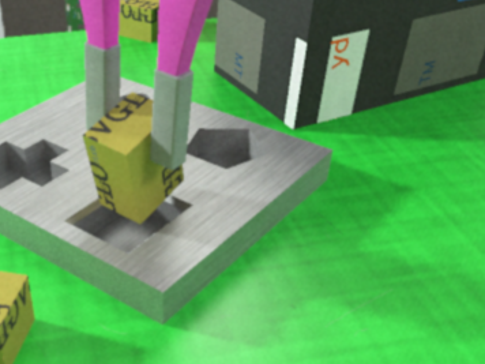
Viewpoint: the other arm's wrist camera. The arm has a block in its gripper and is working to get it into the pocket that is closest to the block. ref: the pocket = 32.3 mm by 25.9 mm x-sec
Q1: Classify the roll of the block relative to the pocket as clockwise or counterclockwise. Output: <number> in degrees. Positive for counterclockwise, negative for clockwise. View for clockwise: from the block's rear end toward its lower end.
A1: -1
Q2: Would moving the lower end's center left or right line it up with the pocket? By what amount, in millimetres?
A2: left, 4.8 mm
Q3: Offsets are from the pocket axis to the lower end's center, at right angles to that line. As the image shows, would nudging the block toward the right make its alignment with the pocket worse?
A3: Yes
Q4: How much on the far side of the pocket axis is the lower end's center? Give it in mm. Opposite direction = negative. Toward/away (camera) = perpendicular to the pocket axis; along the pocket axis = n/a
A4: 5.4
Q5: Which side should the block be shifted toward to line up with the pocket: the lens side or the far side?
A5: the lens side
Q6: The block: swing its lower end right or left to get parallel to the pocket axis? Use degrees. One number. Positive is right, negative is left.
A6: -7
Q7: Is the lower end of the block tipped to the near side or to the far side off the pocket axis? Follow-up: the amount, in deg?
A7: far side, 11°
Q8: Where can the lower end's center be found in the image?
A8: [142, 192]
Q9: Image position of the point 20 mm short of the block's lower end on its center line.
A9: [134, 149]
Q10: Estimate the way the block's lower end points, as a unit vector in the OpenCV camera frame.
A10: [0.15, 0.59, 0.80]
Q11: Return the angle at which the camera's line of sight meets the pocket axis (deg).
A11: 55°
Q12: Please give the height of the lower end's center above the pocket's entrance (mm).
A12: 5.0 mm
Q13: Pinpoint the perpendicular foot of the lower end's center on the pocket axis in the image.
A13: [129, 201]
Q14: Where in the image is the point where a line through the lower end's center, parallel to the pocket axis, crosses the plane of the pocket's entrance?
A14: [142, 203]
